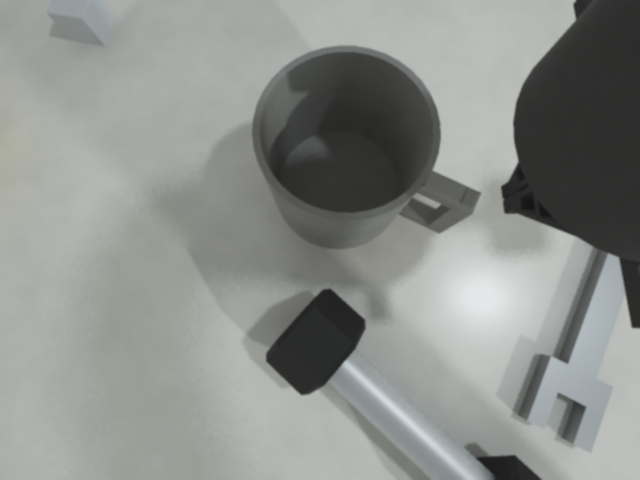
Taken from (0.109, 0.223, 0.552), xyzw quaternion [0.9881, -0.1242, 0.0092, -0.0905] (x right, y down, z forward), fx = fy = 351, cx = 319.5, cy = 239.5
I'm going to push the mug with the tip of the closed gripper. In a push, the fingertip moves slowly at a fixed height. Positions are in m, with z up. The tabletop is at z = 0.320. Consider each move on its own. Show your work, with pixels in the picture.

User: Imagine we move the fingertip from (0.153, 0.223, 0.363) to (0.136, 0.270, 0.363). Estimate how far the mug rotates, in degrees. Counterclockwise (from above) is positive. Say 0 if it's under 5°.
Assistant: Center of mass: (349, 172)
Path: (400, 283) to (347, 207)
Looking along the push, its line passes 0.015 m left of the center of mass.
Pushing on the left turns it clockwise.
Answer: -23

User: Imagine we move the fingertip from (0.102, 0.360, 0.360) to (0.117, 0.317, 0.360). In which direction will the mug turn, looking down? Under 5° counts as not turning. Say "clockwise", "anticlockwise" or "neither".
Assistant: Center of mass: (349, 172)
Path: (253, 82) to (294, 141)
Looking along the push, its line passes 0.018 m right of the center of mass.
Pushing on the right turns it counterclockwise.
Answer: anticlockwise

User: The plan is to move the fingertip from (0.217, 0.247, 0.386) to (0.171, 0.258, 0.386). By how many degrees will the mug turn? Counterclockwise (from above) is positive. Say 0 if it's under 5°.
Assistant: Center of mass: (349, 172)
Path: (523, 199) to (427, 201)
Looking along the push, its line passes 0.029 m left of the center of mass.
Pushing on the left turns it clockwise.
Answer: -14
